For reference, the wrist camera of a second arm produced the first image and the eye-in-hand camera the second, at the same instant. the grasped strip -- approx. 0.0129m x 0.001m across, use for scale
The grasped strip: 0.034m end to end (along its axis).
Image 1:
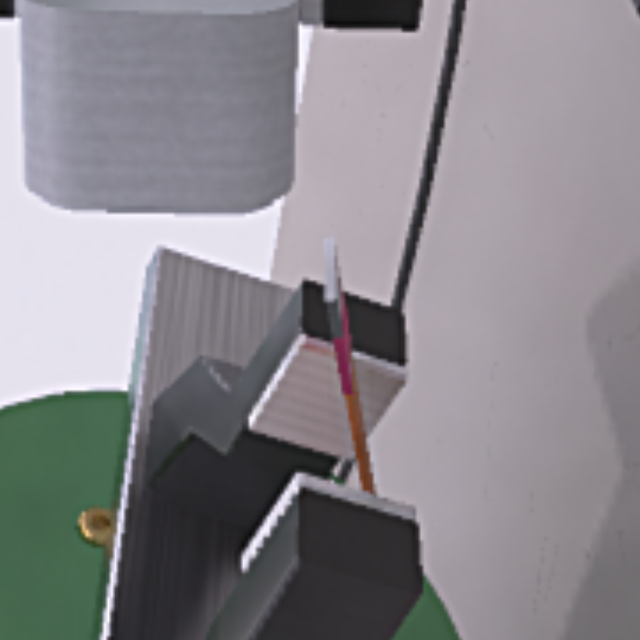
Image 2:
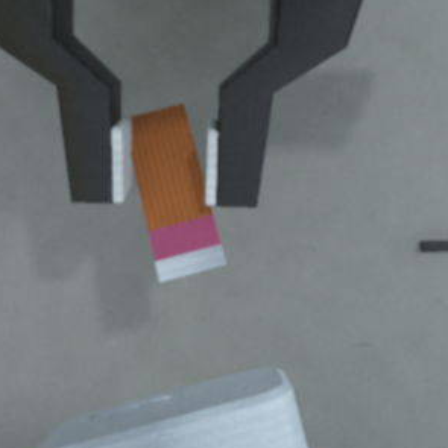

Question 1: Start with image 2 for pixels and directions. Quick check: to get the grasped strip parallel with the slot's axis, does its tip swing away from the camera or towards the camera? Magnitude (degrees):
Away, 11°
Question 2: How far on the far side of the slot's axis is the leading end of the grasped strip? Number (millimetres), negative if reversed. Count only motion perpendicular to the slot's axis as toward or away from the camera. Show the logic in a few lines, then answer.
Image 2: tip at [193, 273], slot at [130, 406]
Image 1: tip at [329, 267], slot at [229, 148]
Let g be the gap along the axis, d the offset away from image 2's camera, and s the offset to the right in image 2
s ≈ 15.9 mm
In image 2 it looks 19.3 mm out along the axis: 0.98 g + 0.2 d - 0.01 s = 19.3
In image 1 it looks 9.9 mm across the axis (right is positive): 0.99 d + 0.16 s = 9.9
Solving: g = 18.3 mm, d = 7.4 mm
So: 7.4
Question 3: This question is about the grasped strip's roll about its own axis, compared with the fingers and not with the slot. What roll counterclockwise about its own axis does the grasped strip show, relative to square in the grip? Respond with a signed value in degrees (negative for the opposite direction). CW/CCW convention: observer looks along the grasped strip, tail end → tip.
-3
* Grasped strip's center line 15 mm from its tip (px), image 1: [353, 403]
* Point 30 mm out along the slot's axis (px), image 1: [223, 463]
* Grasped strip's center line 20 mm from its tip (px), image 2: [169, 175]
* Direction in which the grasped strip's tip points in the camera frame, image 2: [0.26, 0.92, -0.31]
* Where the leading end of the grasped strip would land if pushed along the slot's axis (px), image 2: [217, 372]
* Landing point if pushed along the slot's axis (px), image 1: [336, 88]
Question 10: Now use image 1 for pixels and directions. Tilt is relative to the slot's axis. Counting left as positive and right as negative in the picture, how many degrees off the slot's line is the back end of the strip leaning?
-11°
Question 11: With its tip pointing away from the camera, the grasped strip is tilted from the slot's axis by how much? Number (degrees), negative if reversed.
1
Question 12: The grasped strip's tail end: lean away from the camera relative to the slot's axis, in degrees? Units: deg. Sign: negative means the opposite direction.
-1
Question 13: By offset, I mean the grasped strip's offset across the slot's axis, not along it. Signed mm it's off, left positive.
-9.3 mm
